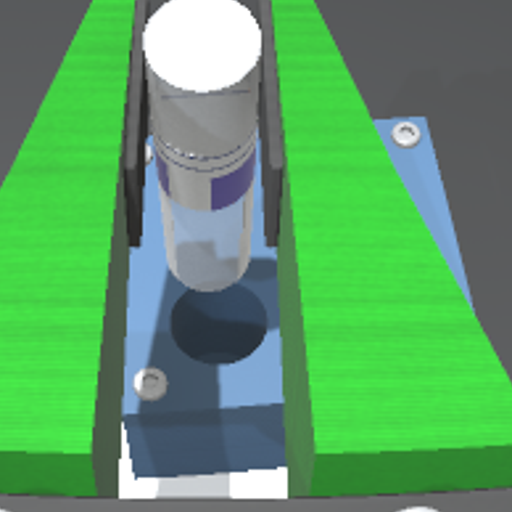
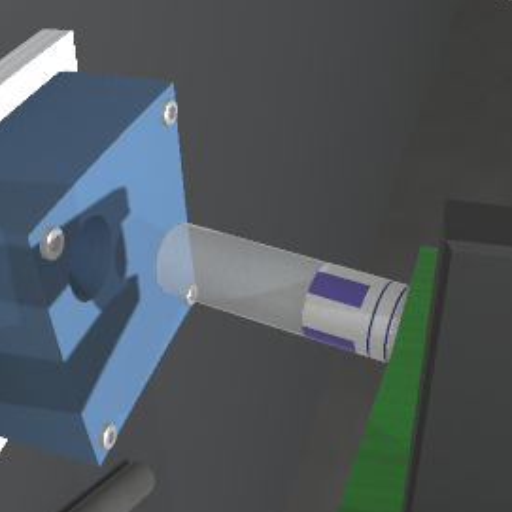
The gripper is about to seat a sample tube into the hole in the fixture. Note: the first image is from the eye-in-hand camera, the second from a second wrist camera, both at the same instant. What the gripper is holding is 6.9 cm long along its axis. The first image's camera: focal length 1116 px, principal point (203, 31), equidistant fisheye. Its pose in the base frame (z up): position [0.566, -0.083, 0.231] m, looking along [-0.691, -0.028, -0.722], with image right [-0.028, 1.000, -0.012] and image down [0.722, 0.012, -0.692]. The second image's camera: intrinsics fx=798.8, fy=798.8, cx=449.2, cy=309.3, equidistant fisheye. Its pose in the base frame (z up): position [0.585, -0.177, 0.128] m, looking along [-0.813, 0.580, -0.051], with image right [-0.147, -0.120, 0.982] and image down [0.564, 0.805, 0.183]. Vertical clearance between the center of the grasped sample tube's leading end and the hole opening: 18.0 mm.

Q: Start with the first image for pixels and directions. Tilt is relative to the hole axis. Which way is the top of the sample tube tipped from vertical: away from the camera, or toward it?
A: toward
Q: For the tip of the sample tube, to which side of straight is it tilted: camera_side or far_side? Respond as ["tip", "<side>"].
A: ["tip", "far_side"]
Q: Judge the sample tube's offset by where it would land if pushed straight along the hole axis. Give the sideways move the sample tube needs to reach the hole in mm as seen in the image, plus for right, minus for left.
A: +1.8 mm
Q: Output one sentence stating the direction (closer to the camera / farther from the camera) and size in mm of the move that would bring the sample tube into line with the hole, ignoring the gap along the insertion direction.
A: Move it 3.8 mm closer to the camera.
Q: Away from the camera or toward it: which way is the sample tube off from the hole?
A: away
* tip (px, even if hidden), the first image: (208, 254)
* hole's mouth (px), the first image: (218, 321)
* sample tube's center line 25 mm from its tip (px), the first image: (206, 193)
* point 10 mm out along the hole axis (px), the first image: (218, 295)
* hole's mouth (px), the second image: (91, 258)
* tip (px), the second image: (172, 256)
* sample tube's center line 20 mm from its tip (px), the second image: (254, 281)
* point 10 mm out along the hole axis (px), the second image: (131, 266)
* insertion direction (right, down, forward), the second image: [-0.98, -0.18, 0.05]
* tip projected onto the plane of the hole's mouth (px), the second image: (98, 242)
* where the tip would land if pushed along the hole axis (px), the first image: (209, 304)
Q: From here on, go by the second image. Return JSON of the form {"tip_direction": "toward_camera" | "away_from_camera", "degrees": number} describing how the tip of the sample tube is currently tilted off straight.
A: {"tip_direction": "away_from_camera", "degrees": 8}
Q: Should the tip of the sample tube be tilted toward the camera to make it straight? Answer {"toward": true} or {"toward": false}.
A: {"toward": true}
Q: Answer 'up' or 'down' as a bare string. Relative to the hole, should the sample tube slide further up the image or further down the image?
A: down
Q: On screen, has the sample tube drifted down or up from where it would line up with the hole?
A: Up
